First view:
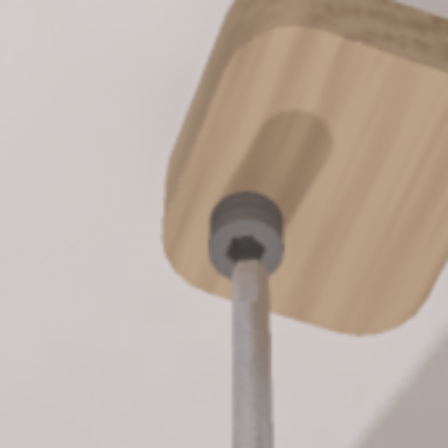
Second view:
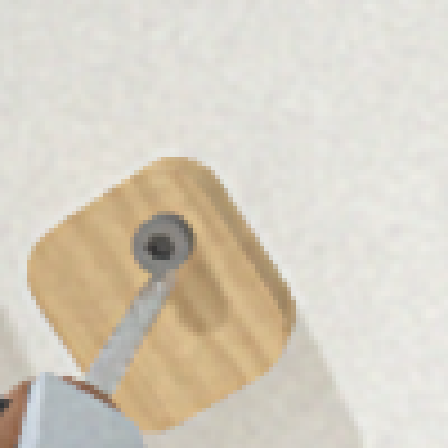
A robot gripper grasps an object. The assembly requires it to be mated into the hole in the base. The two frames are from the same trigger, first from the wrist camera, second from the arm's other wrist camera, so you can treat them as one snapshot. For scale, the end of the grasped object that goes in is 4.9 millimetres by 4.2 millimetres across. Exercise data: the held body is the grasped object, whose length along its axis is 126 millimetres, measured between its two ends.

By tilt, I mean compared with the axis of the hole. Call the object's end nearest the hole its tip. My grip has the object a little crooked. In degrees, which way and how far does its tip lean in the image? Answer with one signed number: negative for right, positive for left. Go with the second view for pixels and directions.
2°
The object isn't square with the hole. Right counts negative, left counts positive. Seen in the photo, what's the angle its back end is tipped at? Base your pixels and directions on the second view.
-2°
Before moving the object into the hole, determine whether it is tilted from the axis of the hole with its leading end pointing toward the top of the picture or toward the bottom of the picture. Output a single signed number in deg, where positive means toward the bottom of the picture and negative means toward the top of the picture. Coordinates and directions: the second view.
-2
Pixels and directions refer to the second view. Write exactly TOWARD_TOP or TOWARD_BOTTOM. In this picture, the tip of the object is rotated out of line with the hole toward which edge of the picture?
TOWARD_TOP
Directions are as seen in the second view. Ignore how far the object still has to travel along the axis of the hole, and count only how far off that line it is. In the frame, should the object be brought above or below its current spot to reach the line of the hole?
Above
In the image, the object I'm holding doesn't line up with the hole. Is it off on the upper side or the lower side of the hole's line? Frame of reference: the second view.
lower
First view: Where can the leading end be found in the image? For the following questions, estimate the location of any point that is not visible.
[250, 273]
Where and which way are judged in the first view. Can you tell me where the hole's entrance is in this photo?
[246, 251]
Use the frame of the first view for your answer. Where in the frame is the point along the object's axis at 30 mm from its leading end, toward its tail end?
[252, 412]
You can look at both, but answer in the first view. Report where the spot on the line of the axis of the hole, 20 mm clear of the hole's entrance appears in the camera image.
[244, 342]
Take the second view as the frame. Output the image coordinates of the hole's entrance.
[159, 247]
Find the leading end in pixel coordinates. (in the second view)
[164, 278]
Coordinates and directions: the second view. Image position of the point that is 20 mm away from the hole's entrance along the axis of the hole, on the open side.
[135, 273]
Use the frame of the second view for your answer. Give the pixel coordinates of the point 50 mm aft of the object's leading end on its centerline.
[104, 375]
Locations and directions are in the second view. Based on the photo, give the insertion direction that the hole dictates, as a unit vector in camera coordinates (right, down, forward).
[0.27, -0.23, 0.94]
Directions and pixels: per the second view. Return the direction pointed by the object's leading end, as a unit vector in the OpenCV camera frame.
[0.24, -0.27, 0.93]
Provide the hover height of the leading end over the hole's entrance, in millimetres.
10.7 mm
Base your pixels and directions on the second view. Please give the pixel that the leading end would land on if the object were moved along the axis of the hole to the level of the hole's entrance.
[176, 264]
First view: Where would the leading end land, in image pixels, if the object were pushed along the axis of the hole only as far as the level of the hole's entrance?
[250, 226]
